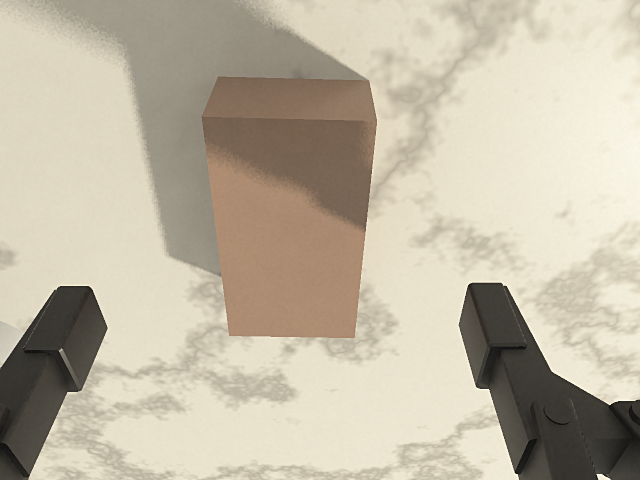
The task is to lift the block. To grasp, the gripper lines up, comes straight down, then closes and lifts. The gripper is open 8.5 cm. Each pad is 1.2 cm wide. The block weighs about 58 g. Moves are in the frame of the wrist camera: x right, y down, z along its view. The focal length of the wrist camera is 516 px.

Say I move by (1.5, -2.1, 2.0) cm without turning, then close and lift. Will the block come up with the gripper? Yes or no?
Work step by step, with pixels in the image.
Open fingertips: (188, 220) and (497, 218)
Their height above the table: 1.4 cm
Way in: clear.
The fingers overlap it by 0.9 cm from their tips.
Width at the pads: 3.8 cm
Once gripped, the pads press on it head-on.
Weight: about 58 g
Center of mass: (292, 219), 0.2 cm horizontally from the middle of where it's gripped
The pads can hold that.
Answer: Yes

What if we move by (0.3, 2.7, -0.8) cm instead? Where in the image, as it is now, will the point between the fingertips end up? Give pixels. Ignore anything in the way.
(292, 435)

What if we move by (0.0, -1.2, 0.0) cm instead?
(281, 254)
